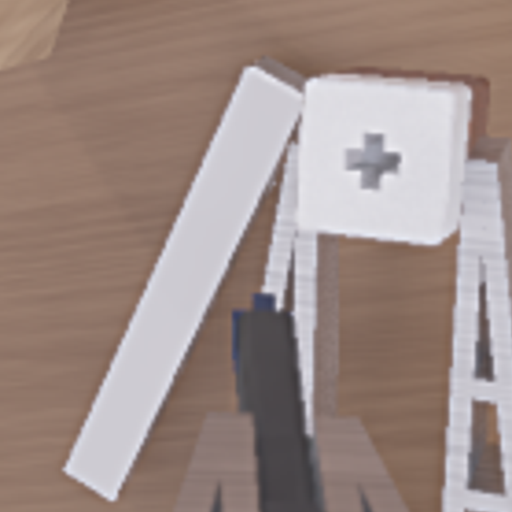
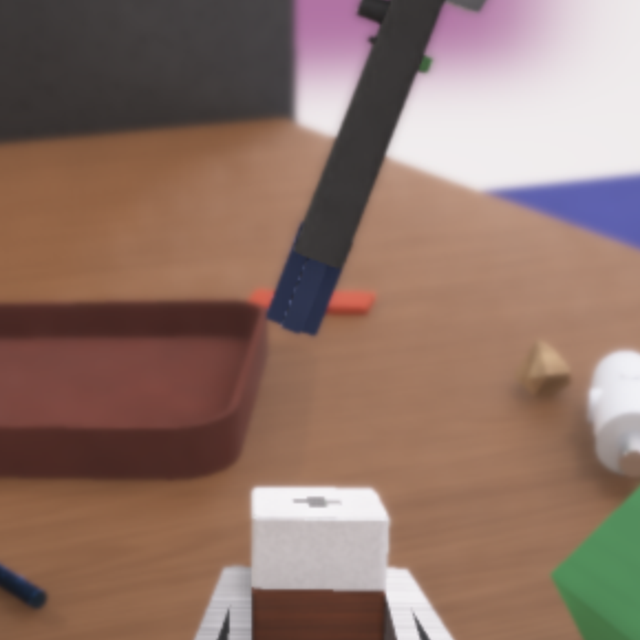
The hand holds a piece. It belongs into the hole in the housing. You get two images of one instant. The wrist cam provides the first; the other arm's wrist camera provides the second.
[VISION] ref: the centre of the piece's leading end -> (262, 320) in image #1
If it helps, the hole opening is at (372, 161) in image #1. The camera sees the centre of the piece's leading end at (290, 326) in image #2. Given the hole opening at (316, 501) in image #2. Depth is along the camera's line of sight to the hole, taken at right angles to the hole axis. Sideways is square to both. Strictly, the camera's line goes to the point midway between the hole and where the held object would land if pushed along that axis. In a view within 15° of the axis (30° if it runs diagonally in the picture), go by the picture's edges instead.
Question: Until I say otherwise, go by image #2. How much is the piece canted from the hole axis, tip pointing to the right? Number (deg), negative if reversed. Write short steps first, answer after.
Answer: Tip at (290, 326)
30 mm back along its center line: (388, 74)
If it were straight, that would be at (295, 62)
The difference has a component of 92.2 px to the right
At about 8.95 px/mm, that's 92.2 / 8.95 = 10.3 mm
Its rear end leans asin(10.3 / 30) = 20° that way, so its tip points to the left
Final answer: -20
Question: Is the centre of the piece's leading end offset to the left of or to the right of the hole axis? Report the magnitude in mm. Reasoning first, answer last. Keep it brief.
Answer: Tip at (290, 326), hole at (316, 501)
Gap along the axis ≈ 25.2 mm
Pushed straight in, it lands at (286, 528)
Its miss has a component of 29.6 px to the left
Scale that way ≈ 7.57 px/mm
Offset = 29.6 / 7.57 = 3.9 mm
Final answer: left, 3.9 mm
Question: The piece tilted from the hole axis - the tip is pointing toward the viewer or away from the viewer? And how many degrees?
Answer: away, 7 deg
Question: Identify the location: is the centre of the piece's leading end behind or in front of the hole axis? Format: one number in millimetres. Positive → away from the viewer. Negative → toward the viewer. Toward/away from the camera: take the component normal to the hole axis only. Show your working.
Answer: Image #2: tip at (290, 326), hole at (316, 501)
Image #1: tip at (262, 320), hole at (372, 161)
Let g be the gap along the axis, d the offset away from image #2's camera, and s the offset to the right in image #2
s ≈ -3.9 mm
In image #2 it looks 21.1 mm out along the axis: 0.97 g + 0.23 d = 21.1
In image #1 it looks 10.3 mm across the axis (down is positive): -0.83 d + 0.55 s = 10.3
Solving: g = 25.3 mm, d = -15.0 mm
Final answer: -15.0
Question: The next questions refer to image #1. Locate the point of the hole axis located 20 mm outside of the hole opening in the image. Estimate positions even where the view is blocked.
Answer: (327, 182)
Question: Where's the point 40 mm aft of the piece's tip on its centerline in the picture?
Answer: (279, 487)
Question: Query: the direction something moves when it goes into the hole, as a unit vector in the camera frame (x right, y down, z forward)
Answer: [0.39, -0.17, 0.91]
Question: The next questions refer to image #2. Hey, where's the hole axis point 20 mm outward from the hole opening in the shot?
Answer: (320, 357)
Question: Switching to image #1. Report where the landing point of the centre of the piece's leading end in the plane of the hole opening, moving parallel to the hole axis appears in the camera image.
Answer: (324, 279)
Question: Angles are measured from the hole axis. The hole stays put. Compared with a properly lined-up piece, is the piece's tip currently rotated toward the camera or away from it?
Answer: The tip is rotated 12° away from the camera.
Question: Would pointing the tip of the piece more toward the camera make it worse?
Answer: No
